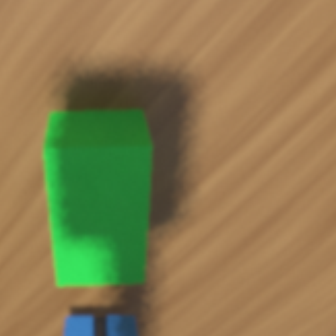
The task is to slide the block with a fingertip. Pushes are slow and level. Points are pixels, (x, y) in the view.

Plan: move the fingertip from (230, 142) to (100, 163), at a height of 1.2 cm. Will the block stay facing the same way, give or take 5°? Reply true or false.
false
